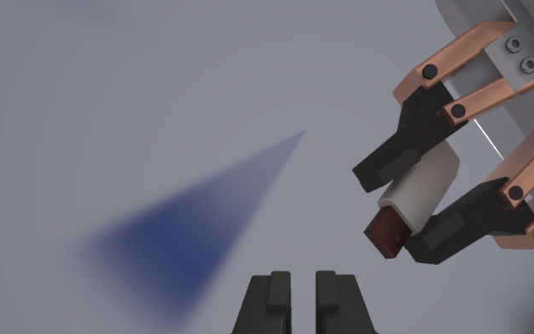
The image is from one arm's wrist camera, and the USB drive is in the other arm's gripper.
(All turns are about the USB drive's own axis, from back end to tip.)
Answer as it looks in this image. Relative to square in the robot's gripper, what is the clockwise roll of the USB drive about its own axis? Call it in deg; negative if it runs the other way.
+10
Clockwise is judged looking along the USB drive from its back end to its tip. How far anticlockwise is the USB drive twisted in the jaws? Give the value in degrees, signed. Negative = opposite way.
+10
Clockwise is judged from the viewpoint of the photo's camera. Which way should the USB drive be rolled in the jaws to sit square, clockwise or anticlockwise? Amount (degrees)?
Anticlockwise, 10°
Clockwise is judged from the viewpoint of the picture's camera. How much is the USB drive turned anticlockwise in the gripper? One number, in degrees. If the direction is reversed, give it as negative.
-10
